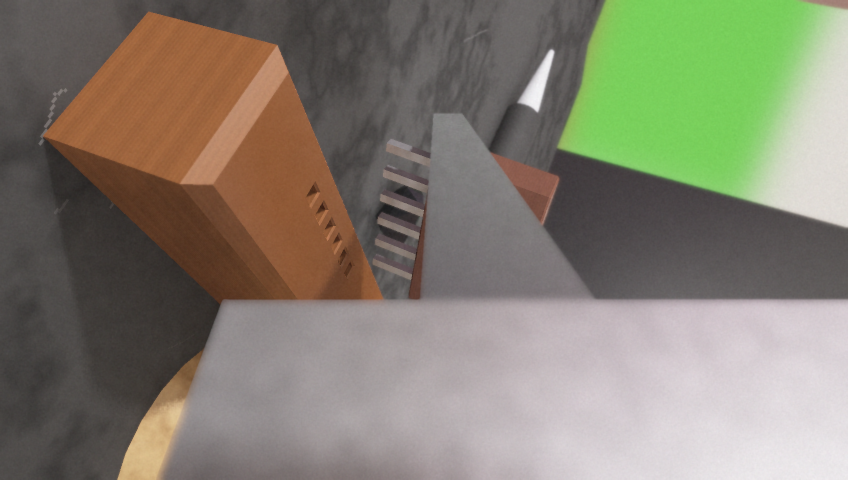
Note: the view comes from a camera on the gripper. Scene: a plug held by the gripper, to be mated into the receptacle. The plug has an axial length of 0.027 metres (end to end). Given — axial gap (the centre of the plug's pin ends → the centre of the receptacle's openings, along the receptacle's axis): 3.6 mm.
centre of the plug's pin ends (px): [380, 206]
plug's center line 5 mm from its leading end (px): [407, 216]
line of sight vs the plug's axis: 73.4 degrees
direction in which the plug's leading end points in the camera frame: [-0.91, -0.36, 0.20]
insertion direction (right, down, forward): [-0.91, -0.31, 0.27]
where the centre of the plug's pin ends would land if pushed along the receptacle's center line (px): [362, 200]
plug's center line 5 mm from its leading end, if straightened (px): [407, 215]
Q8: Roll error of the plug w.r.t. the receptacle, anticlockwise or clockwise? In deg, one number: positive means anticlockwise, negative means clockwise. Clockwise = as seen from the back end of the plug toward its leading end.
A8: -23.8
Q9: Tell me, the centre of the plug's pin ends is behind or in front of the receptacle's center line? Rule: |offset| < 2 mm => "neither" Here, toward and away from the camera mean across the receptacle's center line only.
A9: behind
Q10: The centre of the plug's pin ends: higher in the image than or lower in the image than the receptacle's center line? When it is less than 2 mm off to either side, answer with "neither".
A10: higher
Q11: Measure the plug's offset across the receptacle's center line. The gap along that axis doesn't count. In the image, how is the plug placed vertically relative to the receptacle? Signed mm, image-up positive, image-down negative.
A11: +7.3 mm
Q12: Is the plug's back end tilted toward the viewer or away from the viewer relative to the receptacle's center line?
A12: away
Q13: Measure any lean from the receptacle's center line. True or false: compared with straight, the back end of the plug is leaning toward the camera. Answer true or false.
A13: false
